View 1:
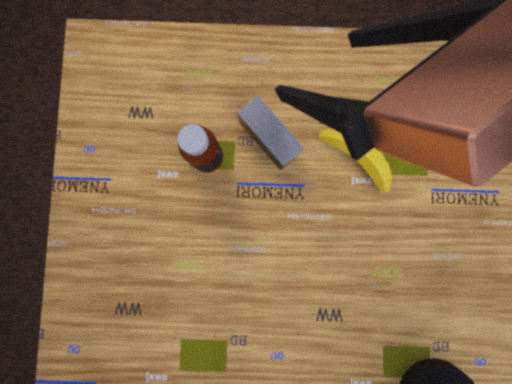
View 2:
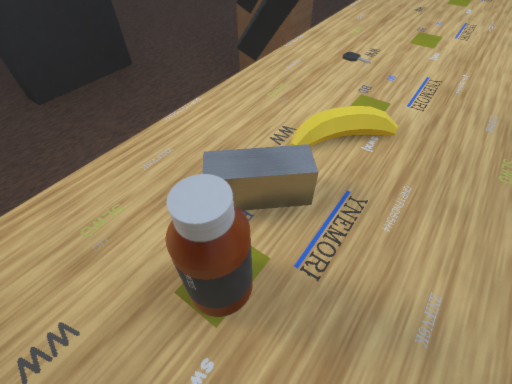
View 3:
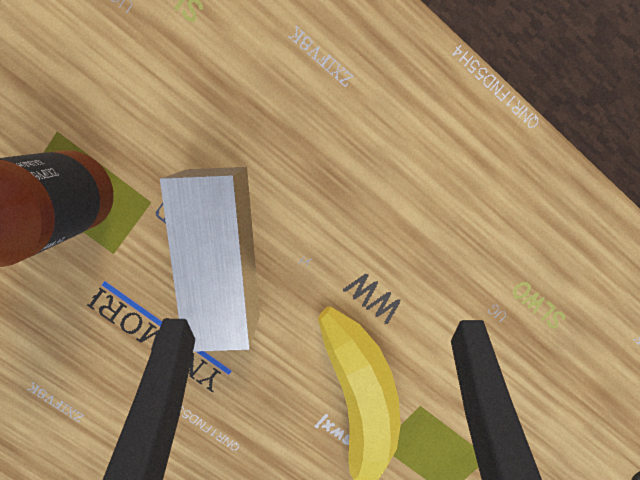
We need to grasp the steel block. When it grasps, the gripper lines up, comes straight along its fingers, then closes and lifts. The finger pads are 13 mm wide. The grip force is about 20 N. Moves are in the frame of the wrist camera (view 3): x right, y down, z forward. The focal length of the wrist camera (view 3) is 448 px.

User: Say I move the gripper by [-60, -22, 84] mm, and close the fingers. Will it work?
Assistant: Yes.
